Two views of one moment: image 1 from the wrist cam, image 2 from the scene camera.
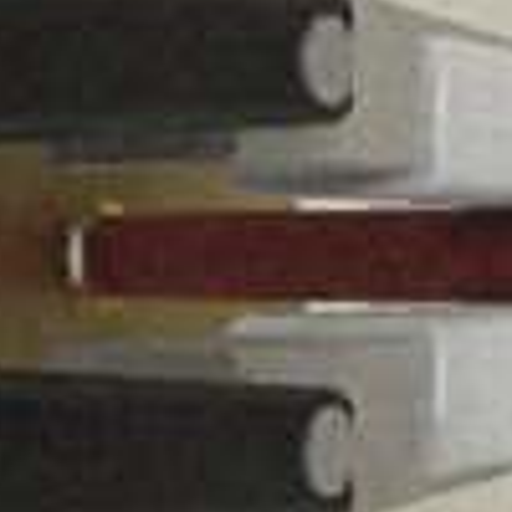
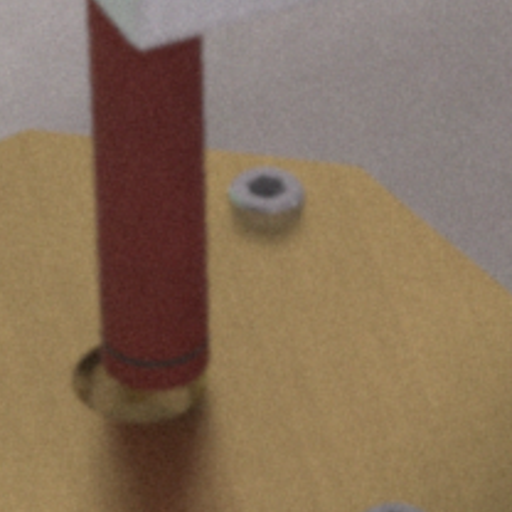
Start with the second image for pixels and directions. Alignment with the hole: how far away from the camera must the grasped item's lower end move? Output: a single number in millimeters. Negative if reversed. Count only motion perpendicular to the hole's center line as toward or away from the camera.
0

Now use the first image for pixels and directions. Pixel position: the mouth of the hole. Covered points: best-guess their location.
(103, 256)

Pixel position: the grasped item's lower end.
(108, 255)

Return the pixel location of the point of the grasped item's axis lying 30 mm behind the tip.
(423, 255)

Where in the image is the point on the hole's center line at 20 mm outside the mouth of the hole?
(304, 256)

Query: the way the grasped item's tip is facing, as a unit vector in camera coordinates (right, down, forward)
[-0.92, 0.00, 0.40]

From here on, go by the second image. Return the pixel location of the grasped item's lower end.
(155, 358)

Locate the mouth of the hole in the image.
(140, 378)

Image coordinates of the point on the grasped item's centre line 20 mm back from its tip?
(147, 117)

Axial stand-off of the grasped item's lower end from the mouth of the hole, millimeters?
1 mm

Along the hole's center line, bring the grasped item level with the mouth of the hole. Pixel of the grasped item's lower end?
(156, 373)

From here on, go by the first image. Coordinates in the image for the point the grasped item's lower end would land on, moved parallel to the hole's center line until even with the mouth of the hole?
(94, 255)
